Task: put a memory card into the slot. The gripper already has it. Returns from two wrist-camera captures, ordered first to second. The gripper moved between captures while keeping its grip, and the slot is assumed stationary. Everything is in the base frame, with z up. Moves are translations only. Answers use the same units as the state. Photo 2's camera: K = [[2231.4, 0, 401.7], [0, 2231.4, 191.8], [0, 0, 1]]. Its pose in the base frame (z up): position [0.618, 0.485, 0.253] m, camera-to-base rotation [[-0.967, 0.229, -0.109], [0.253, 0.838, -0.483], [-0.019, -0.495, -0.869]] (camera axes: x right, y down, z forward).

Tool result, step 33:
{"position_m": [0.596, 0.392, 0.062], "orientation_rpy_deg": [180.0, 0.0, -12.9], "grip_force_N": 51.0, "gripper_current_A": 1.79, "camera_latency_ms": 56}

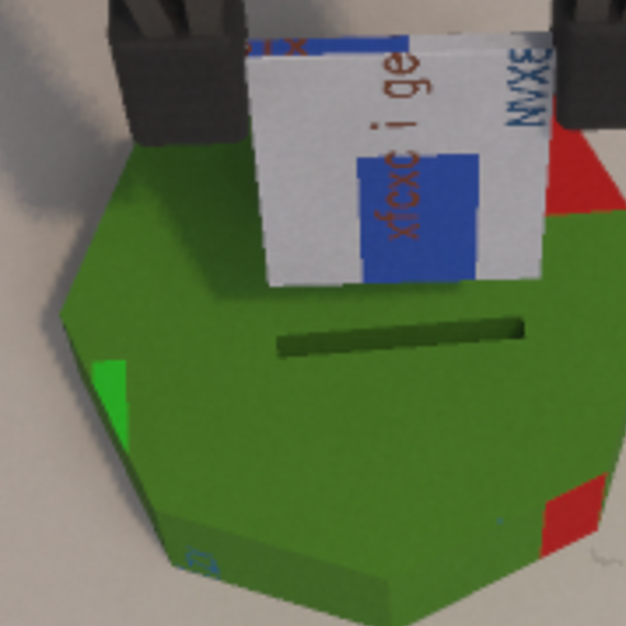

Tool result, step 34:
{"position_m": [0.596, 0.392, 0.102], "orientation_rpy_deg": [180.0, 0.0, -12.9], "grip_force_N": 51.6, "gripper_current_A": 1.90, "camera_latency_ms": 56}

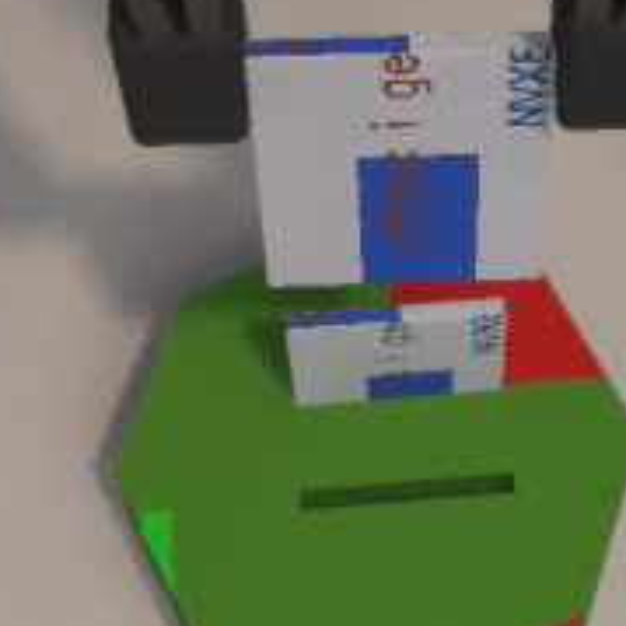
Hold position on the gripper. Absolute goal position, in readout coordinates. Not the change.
[0.596, 0.392, 0.102]

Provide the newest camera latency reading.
56 ms

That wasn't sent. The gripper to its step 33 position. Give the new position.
[0.596, 0.392, 0.062]

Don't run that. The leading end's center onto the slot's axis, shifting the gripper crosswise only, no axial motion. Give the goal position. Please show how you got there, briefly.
Now at [0.596, 0.392, 0.102]
Move by [0.000, -0.004, 0.000]
x: 0.596 + 0.000 = 0.596
y: 0.392 - 0.004 = 0.388
z: 0.102 + 0.000 = 0.102
So: [0.596, 0.388, 0.102]
